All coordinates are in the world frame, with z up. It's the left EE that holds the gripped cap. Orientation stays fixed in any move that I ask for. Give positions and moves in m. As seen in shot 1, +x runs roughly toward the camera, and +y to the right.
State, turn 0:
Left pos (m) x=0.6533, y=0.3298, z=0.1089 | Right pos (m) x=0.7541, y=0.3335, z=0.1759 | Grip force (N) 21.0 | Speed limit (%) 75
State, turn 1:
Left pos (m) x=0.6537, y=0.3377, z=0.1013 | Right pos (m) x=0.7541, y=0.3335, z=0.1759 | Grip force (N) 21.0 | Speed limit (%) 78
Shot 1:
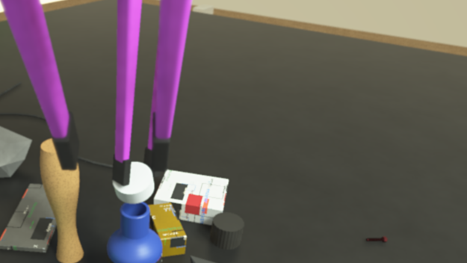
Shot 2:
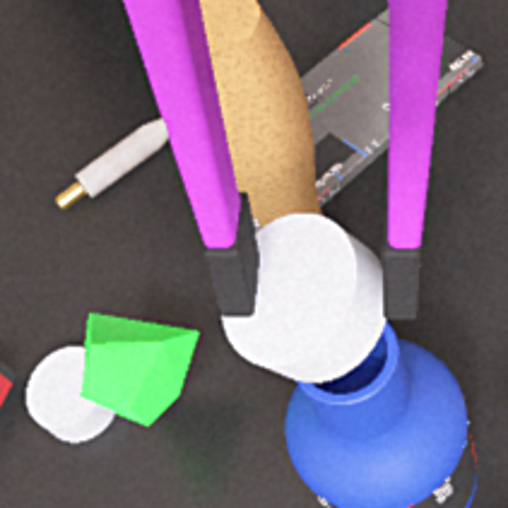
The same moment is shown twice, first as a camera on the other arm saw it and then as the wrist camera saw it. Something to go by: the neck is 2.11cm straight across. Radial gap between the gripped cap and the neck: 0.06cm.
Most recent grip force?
21.0 N
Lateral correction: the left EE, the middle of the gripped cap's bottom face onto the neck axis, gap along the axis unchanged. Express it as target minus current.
x=-0.0001, y=0.0002, z=0.0000
